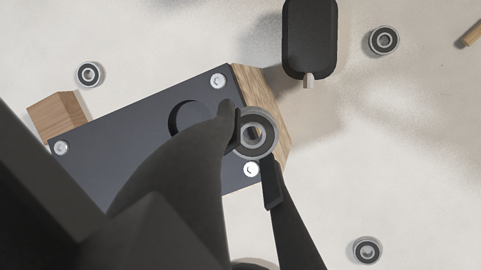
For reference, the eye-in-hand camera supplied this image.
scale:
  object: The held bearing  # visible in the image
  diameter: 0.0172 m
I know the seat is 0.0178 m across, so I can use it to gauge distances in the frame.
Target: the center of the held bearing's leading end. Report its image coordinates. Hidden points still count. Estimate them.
(251,130)

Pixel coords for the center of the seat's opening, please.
(189,123)

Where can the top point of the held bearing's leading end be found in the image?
(252,106)

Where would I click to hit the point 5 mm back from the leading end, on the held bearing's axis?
(252,135)

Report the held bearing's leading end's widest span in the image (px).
51 px

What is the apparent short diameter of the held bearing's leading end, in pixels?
48 px

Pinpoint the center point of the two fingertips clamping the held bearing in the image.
(249,135)

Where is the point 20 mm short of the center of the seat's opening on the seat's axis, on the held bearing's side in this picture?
(171,121)

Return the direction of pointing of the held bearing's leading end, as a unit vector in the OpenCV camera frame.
[0.00, -0.28, 0.96]

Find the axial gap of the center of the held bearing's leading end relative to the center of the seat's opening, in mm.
13.9 mm

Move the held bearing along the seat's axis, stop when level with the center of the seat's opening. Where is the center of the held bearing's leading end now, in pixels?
(258,131)

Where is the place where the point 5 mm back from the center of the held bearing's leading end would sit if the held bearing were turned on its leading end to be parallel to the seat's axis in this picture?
(249,130)

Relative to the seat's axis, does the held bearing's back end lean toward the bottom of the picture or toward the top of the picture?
Down

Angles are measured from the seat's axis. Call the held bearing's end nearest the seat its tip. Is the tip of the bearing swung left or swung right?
It's swung left.

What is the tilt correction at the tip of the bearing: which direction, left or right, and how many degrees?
Right, 11.3°

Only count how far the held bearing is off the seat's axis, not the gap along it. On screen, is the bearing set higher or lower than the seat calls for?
lower

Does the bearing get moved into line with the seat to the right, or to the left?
left
